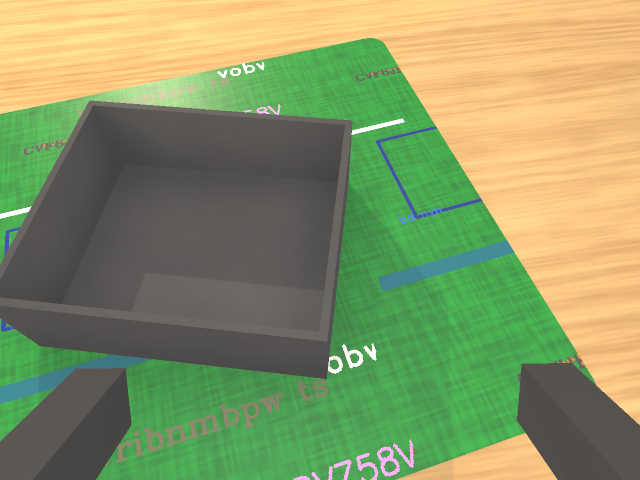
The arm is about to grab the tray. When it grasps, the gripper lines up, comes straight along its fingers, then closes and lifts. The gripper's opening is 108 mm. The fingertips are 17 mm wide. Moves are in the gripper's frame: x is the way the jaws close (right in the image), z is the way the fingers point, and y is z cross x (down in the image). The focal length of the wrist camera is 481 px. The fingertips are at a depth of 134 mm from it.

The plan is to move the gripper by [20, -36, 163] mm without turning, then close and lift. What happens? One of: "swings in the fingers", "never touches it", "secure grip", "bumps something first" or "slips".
secure grip
